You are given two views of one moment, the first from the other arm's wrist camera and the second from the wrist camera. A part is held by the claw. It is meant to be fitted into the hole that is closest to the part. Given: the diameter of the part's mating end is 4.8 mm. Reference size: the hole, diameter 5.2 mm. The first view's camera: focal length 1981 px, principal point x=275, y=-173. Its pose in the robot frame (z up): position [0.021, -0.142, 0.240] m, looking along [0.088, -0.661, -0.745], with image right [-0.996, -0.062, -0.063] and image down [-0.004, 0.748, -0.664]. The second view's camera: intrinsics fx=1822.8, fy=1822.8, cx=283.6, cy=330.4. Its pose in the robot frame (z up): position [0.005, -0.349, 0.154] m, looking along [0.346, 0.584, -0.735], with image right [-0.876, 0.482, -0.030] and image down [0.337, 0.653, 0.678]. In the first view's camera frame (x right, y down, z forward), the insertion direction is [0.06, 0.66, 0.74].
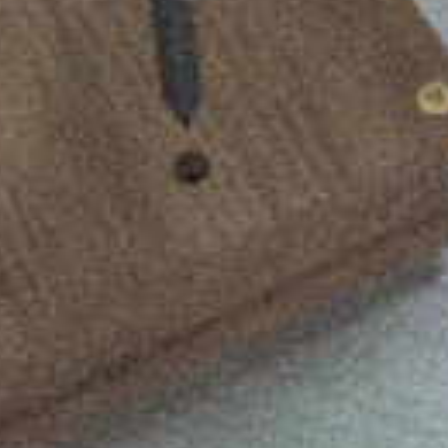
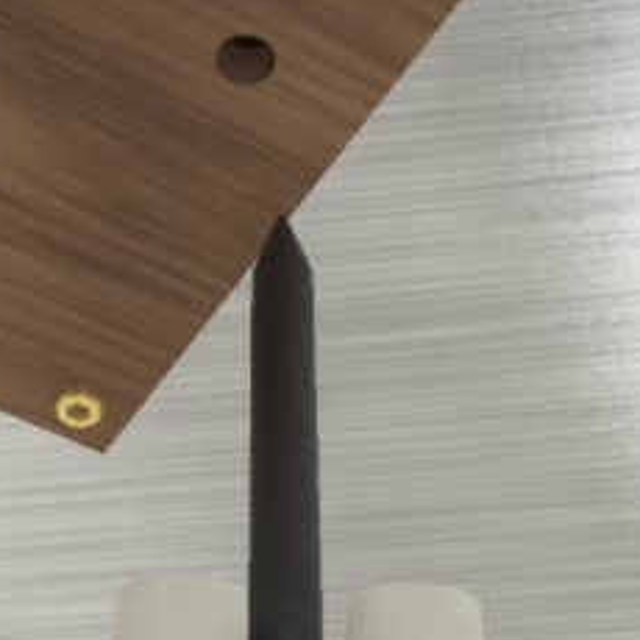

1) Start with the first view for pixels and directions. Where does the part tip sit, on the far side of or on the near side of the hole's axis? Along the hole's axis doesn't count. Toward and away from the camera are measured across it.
near side
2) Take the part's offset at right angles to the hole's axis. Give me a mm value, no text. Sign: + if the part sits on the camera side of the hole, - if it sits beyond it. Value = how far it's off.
5
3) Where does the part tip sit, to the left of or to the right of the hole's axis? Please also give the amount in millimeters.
0 mm
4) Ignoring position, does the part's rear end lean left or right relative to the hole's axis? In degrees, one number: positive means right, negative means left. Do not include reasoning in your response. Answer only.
+1.5
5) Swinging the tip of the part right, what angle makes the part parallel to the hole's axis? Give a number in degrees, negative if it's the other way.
+1.5
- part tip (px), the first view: x=186, y=126
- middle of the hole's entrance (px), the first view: x=190, y=167
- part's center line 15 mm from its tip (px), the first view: x=177, y=55
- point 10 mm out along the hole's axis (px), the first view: x=183, y=123
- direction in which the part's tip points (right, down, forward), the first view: [0.03, 0.65, 0.76]
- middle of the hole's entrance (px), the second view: x=245, y=60
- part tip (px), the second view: x=282, y=217
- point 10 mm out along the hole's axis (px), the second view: x=239, y=130
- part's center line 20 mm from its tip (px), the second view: x=283, y=394
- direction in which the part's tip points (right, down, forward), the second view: [-0.01, -0.68, 0.73]
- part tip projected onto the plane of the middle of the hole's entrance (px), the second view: x=287, y=94
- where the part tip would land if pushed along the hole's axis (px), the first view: x=199, y=200
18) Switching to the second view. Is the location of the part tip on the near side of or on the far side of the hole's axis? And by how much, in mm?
3 mm to the far side
